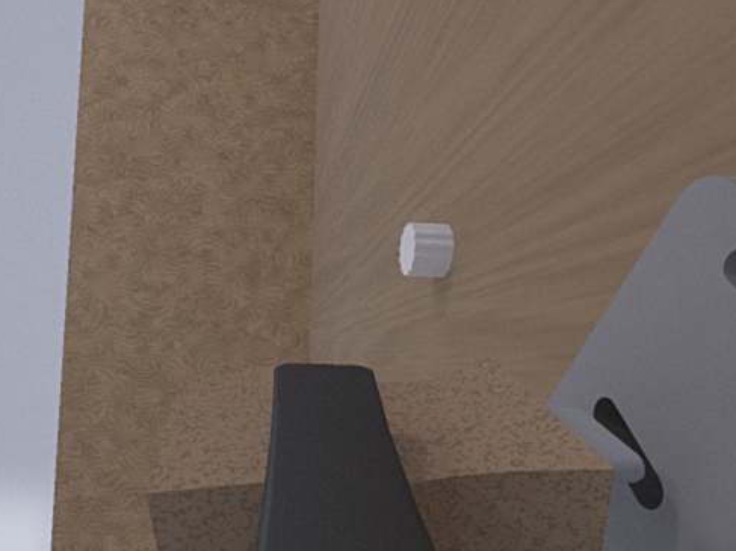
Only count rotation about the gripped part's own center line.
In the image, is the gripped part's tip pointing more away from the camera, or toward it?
away

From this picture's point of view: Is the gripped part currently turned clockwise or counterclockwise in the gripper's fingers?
counterclockwise

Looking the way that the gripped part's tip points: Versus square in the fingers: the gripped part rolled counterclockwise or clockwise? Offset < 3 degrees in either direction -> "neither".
counterclockwise

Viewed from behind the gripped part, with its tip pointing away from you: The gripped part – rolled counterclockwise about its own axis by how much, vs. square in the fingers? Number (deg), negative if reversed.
24
